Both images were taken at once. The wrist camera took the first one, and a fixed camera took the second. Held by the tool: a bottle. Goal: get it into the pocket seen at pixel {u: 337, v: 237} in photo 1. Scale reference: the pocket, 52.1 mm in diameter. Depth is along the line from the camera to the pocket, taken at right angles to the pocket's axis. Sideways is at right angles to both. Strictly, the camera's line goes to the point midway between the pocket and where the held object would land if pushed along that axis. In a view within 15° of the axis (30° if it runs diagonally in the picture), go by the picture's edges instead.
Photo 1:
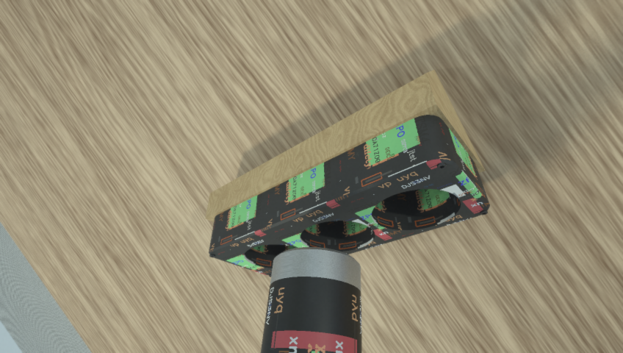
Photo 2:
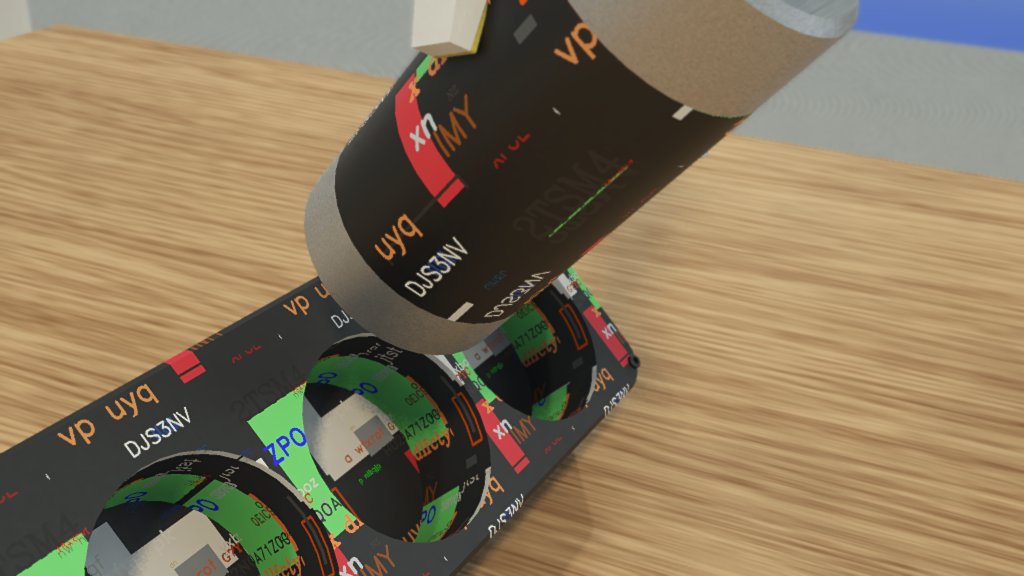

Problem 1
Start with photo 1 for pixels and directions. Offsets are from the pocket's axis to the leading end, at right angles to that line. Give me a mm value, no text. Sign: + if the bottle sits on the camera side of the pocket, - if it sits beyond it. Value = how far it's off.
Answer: 28.8
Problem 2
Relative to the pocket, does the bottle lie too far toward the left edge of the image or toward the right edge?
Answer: It lies too far toward the left edge.
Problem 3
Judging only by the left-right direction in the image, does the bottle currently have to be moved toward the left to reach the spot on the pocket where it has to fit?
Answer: No
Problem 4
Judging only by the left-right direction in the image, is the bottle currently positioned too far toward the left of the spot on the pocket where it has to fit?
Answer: Yes
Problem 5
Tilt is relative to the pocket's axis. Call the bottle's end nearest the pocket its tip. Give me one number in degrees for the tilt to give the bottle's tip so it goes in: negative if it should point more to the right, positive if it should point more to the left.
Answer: +4°
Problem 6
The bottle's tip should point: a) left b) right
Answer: a
